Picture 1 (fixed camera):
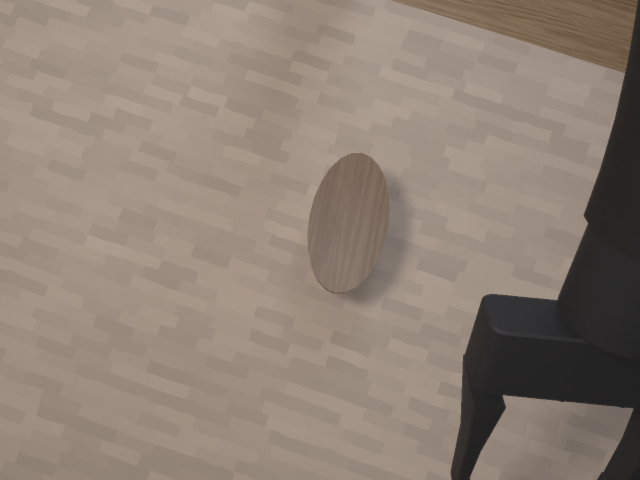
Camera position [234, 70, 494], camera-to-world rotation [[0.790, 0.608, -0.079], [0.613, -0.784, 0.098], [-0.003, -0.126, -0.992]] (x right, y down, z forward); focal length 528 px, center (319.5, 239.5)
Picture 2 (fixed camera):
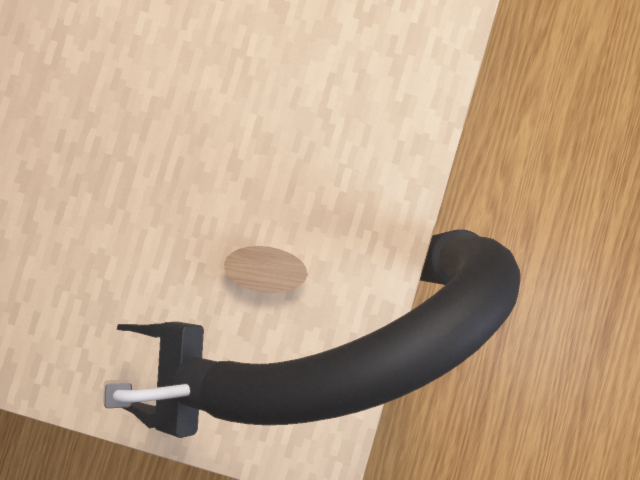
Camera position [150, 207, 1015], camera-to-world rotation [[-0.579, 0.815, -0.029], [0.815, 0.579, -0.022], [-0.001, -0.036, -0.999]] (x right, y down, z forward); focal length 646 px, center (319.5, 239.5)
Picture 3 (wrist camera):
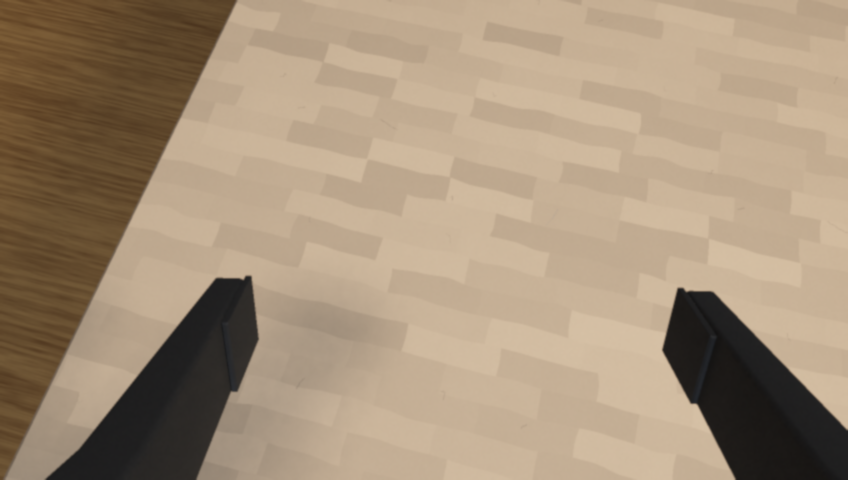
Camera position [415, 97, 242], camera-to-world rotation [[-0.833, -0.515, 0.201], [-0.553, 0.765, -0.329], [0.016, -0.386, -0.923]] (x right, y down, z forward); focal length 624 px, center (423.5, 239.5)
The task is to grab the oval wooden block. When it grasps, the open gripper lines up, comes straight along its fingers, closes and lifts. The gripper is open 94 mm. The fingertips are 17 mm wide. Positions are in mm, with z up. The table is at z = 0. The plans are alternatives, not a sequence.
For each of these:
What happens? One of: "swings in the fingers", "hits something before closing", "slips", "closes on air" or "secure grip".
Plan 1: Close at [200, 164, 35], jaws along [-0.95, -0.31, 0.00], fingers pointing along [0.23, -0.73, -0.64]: secure grip
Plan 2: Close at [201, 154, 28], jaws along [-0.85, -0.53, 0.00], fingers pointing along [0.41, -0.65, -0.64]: secure grip
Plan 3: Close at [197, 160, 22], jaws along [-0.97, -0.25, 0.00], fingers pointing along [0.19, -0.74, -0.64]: secure grip
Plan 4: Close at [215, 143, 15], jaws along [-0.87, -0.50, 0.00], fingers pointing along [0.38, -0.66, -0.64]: secure grip
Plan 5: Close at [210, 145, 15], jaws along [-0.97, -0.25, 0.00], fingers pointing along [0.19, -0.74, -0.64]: secure grip
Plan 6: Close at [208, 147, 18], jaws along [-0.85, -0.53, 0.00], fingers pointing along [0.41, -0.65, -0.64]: secure grip
